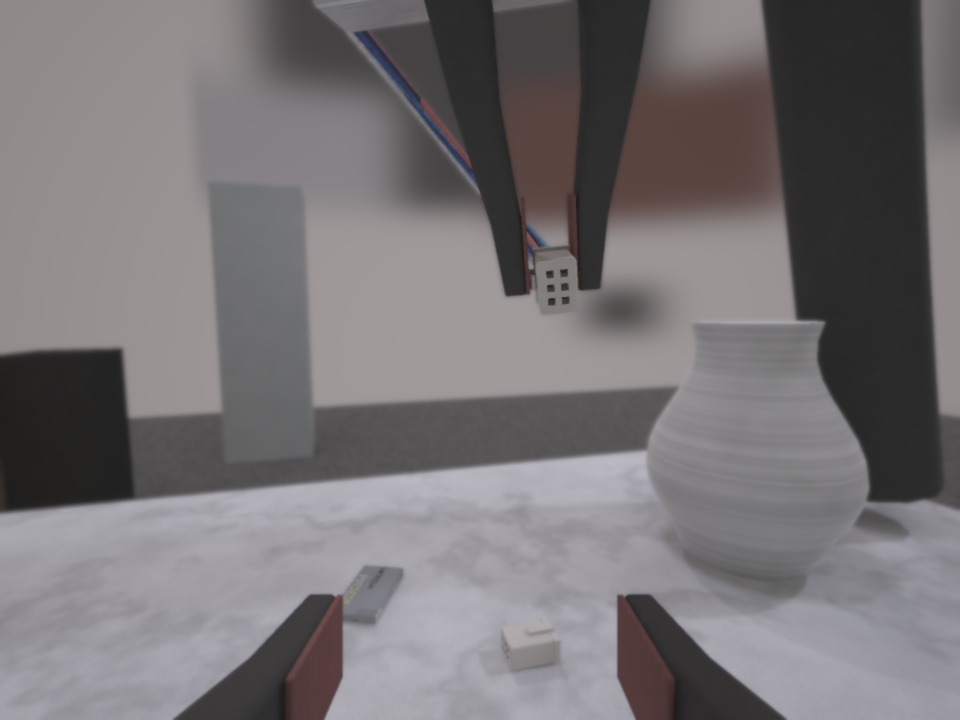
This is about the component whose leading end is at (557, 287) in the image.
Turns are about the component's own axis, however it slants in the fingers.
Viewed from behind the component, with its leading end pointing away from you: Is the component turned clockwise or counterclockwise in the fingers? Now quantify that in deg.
1 degree clockwise
